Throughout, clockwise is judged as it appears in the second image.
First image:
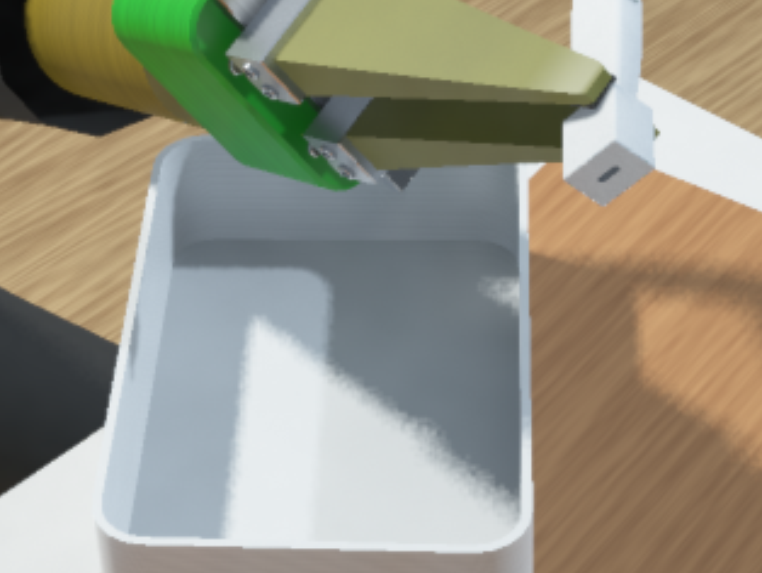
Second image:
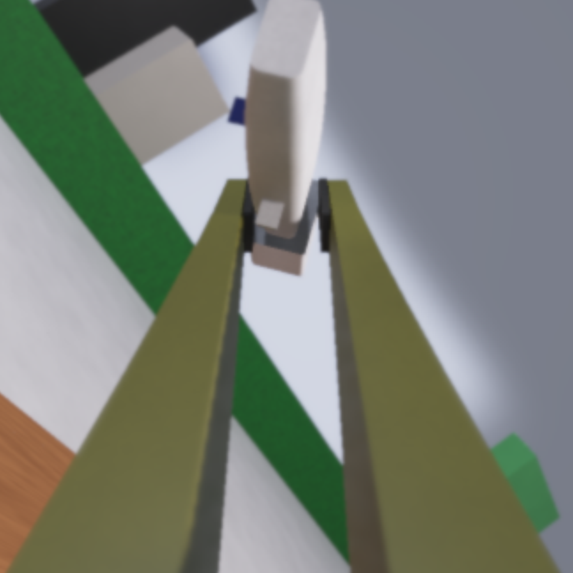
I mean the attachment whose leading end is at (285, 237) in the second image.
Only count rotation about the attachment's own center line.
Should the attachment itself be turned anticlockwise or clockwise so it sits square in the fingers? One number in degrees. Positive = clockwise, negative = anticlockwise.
-14.4
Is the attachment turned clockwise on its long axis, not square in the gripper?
yes
